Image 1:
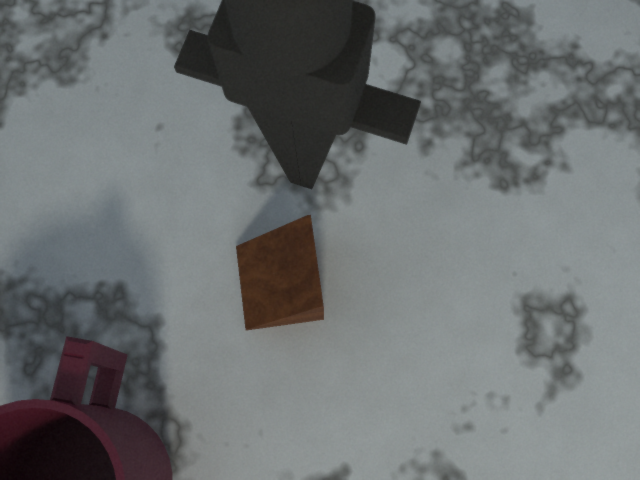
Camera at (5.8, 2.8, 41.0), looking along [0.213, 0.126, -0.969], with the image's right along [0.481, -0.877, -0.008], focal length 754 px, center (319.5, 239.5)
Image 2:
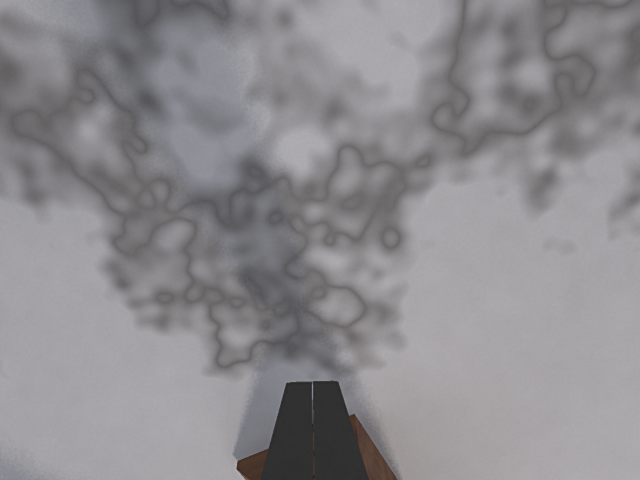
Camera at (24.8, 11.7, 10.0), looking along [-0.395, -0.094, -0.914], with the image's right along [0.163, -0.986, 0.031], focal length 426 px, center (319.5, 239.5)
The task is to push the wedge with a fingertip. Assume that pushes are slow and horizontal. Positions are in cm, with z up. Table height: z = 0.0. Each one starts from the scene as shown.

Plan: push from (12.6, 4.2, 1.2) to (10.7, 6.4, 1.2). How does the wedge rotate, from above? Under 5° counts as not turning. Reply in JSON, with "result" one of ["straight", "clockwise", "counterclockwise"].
{"result": "clockwise"}

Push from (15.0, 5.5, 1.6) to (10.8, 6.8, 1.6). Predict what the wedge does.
It slides, and turns clockwise by about 35° (seen from above).

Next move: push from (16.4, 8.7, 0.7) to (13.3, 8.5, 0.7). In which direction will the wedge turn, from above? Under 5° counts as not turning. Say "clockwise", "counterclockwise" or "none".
none
